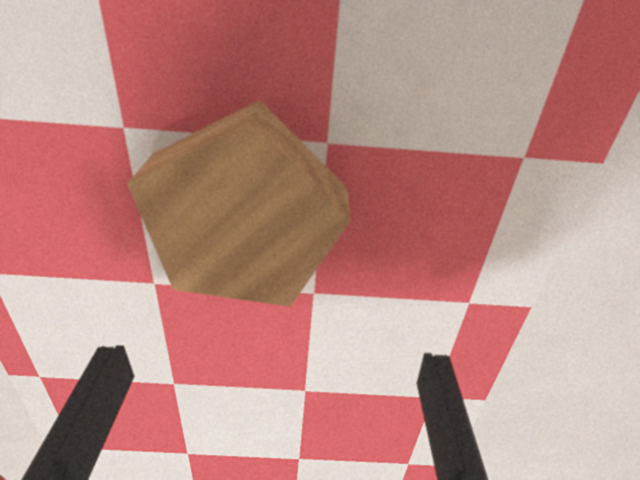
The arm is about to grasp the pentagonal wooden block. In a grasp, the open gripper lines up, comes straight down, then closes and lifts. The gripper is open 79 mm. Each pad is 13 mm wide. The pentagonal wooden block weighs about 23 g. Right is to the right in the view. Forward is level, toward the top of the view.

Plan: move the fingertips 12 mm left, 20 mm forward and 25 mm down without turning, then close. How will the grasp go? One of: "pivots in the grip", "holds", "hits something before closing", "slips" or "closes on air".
holds

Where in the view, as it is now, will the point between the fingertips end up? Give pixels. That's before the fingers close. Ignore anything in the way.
(239, 251)

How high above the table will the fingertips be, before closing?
10 mm

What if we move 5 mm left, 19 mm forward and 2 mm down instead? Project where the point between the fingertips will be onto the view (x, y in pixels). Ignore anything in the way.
(250, 305)

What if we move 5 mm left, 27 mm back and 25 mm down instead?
(271, 357)
